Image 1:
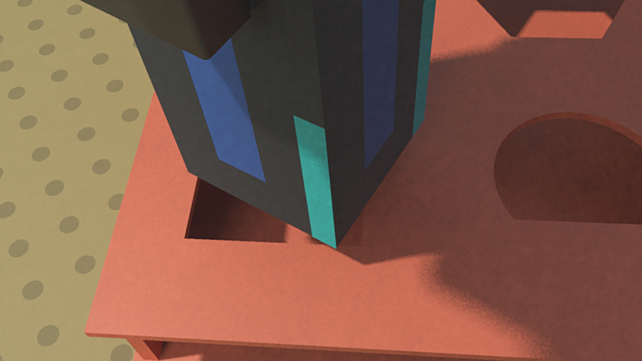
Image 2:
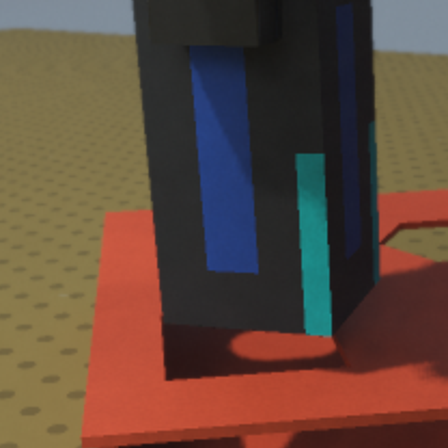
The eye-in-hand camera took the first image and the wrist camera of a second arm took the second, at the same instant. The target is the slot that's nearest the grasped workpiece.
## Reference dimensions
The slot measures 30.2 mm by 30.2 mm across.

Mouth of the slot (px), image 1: (281, 168)
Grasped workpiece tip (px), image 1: (307, 146)
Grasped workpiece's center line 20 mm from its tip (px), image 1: (296, 61)
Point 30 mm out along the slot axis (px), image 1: (261, 47)
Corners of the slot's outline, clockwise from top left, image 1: (213, 102), (368, 107), (362, 246), (184, 238)
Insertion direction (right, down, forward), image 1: [0.05, 0.55, 0.83]
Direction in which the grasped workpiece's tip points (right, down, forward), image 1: [0.07, 0.57, 0.82]
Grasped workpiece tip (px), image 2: (276, 300)
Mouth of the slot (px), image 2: (248, 338)
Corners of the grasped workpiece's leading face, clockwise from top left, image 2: (163, 323), (230, 270), (380, 279), (332, 337)
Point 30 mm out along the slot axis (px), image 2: (241, 170)
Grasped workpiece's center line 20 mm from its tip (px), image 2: (269, 187)
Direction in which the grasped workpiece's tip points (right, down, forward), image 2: [0.08, 0.96, 0.28]
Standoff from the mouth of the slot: 7 mm
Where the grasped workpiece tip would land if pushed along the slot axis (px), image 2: (277, 335)
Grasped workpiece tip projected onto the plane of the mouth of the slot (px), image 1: (310, 167)
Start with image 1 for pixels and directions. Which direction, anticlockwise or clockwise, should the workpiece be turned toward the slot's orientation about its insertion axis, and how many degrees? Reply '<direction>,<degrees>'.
anticlockwise,28
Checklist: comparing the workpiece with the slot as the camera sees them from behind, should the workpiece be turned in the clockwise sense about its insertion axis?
No
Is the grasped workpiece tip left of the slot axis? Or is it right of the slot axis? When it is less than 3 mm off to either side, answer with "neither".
Right
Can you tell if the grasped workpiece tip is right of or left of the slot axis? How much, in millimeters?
5 mm right
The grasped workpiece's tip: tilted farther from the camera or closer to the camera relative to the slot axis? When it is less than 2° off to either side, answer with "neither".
neither
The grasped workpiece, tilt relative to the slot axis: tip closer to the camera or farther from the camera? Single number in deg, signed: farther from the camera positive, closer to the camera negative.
-1
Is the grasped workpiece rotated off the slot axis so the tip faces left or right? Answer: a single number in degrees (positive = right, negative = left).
+1
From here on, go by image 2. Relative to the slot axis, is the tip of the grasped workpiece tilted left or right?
Right
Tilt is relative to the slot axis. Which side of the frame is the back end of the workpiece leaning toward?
Left
